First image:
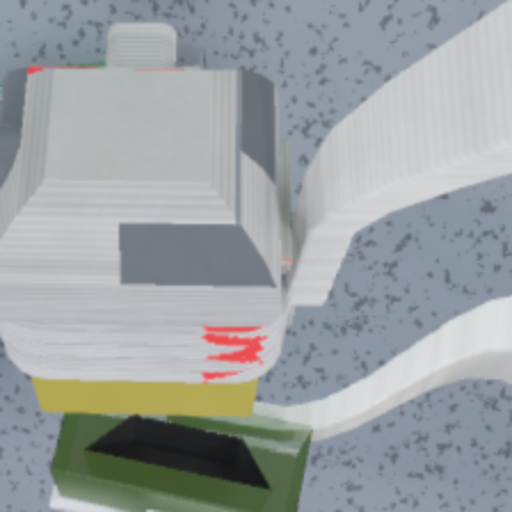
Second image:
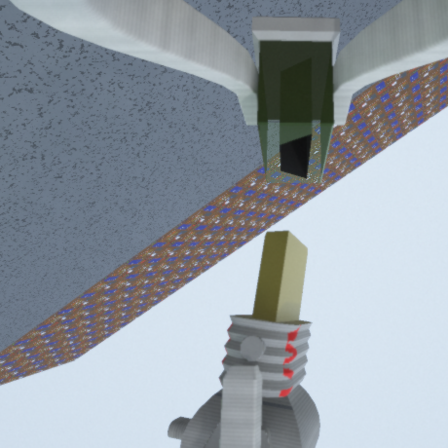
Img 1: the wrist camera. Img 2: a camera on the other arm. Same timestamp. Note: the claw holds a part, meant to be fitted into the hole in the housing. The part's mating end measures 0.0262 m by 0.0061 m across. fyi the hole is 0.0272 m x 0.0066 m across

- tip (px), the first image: (147, 393)
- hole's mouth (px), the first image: (182, 447)
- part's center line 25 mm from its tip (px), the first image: (140, 289)
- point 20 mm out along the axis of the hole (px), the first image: (187, 408)
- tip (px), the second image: (286, 238)
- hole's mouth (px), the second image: (294, 159)
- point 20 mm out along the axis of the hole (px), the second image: (294, 247)
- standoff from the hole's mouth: 17.1 mm
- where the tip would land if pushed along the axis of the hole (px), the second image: (287, 167)
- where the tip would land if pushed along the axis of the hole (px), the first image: (148, 428)
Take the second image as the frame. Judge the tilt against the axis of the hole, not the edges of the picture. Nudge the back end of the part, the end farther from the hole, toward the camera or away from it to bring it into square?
Toward the camera
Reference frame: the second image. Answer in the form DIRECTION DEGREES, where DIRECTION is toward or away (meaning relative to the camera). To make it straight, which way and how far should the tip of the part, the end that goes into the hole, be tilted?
away 3.2
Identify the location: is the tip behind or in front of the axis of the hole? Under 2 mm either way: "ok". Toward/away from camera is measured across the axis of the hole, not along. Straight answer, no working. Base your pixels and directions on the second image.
behind
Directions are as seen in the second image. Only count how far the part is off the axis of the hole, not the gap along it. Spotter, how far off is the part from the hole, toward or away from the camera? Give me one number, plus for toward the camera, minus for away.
-5.4 mm
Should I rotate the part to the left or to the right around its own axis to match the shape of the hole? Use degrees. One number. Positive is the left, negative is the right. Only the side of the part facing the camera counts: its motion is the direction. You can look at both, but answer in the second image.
-10.7
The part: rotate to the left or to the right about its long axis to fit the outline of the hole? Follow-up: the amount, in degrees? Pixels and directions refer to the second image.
10.7° right
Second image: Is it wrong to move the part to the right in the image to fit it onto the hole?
No
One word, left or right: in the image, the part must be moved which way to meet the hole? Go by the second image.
right
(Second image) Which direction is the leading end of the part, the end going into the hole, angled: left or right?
right
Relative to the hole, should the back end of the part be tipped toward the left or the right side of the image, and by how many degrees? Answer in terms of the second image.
Toward the right side, 7.7 degrees
